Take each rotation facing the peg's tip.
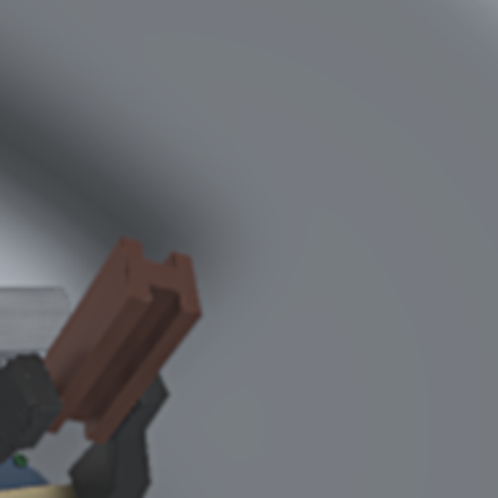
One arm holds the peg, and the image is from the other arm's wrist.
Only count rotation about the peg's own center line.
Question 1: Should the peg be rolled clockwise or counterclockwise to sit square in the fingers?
counterclockwise
